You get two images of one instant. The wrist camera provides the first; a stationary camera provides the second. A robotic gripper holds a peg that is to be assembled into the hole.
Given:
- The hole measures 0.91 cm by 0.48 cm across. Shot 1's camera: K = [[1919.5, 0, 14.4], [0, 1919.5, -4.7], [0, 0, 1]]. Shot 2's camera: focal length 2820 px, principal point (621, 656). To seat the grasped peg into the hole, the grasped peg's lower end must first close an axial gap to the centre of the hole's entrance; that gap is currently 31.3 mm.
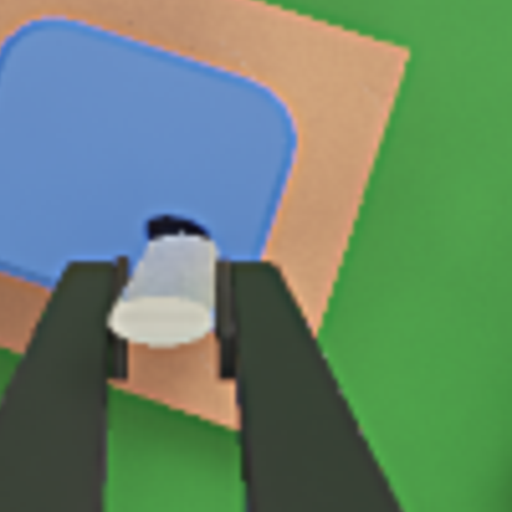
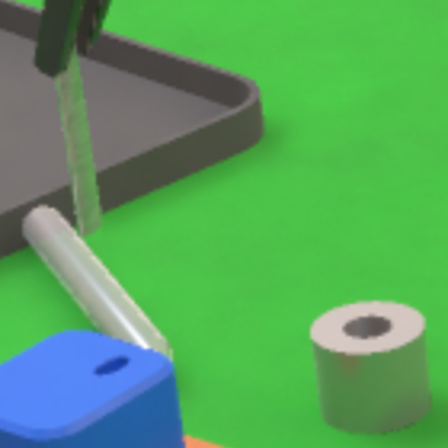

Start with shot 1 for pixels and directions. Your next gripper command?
Turn the peg 19° clockwise, as seen from its rear end. Then slide it straight in.
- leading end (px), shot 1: (181, 250)
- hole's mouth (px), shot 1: (178, 237)
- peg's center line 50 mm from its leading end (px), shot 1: (169, 293)
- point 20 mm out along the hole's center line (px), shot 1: (179, 244)
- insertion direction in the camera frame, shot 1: [0.08, 0.08, 0.99]
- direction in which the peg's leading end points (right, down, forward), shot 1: [0.11, 0.06, 0.99]
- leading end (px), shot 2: (90, 227)
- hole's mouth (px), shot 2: (111, 365)
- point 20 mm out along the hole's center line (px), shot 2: (97, 278)
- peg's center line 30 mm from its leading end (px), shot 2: (69, 90)
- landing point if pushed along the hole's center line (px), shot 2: (112, 364)
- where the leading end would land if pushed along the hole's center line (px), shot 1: (180, 238)

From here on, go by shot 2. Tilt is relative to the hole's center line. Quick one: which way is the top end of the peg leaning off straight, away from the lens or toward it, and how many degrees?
Toward the lens, 2°
